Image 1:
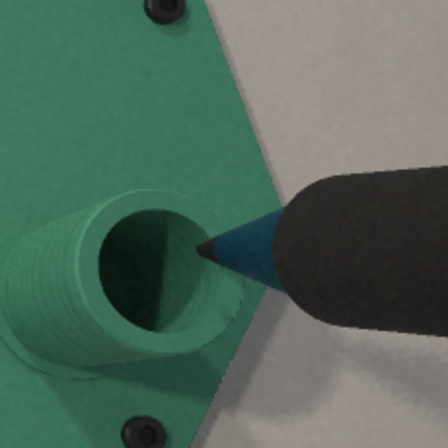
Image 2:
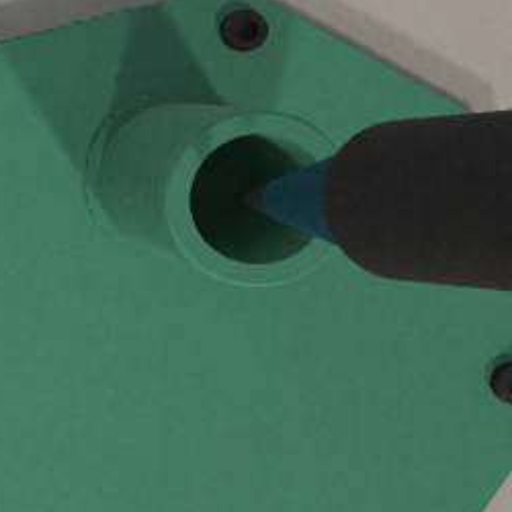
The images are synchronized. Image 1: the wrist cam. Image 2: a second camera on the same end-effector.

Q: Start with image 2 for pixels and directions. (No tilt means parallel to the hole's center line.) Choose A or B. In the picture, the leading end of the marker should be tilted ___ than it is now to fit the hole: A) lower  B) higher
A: B
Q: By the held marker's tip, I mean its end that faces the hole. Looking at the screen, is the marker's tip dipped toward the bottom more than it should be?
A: Yes
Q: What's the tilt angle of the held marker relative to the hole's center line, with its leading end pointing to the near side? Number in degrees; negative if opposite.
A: +5
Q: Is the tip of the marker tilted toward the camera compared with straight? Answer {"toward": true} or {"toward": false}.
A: {"toward": true}
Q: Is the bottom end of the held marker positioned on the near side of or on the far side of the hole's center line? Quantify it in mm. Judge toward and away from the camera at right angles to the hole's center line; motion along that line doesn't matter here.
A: 4 mm to the near side
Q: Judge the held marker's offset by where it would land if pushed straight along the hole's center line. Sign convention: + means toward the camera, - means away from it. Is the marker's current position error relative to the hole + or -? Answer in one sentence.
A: The error is +.
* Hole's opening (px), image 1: [160, 270]
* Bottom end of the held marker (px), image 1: [202, 249]
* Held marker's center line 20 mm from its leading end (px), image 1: [287, 250]
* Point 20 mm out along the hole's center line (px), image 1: [237, 250]
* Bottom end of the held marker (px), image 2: [249, 199]
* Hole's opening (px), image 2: [258, 199]
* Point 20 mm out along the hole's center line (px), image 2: [328, 216]
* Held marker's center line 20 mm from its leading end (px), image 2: [338, 199]
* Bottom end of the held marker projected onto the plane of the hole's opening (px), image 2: [231, 194]
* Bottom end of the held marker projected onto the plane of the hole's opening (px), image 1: [180, 255]
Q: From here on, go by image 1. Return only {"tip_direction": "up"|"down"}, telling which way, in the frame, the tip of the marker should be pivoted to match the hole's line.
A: {"tip_direction": "down"}
